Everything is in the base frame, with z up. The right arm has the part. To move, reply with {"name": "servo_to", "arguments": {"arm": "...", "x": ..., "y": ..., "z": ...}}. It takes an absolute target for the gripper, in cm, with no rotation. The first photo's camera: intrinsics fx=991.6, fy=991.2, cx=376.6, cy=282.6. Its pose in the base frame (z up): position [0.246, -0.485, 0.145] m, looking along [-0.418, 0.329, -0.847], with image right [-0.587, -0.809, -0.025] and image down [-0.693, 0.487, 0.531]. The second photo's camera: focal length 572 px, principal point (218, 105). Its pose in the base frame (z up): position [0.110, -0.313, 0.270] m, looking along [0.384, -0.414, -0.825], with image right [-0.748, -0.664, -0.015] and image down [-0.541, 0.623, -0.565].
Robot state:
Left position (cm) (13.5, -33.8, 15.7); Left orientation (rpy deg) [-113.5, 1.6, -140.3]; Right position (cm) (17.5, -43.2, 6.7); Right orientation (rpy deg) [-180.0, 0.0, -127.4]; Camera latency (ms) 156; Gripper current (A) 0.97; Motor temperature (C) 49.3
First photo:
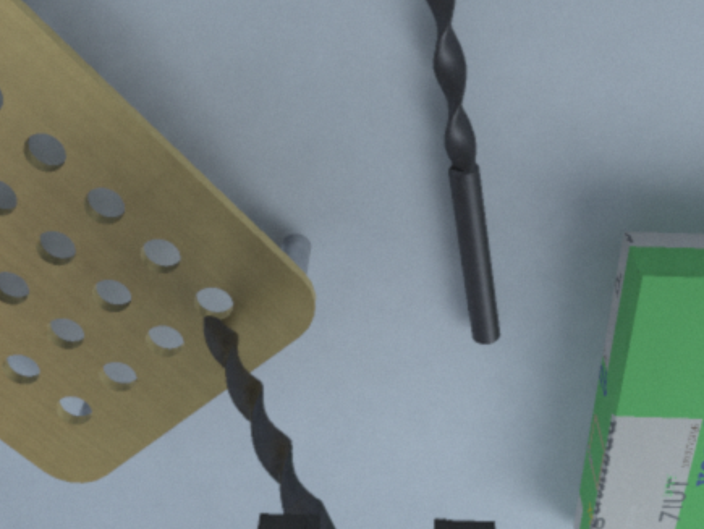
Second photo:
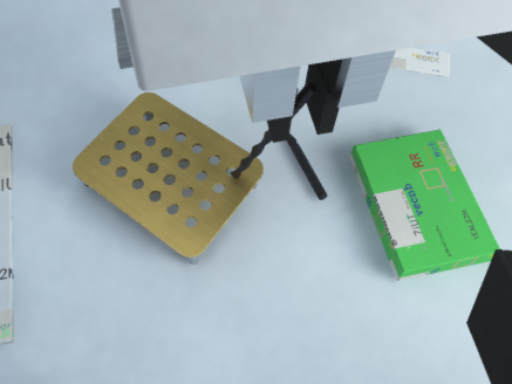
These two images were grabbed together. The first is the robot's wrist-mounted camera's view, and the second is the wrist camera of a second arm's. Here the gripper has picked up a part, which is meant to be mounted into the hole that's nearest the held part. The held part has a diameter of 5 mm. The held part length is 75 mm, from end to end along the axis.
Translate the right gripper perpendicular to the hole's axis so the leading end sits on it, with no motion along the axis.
{"name": "servo_to", "arguments": {"arm": "right", "x": 17.8, "y": -43.4, "z": 6.7}}
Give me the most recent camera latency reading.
156 ms
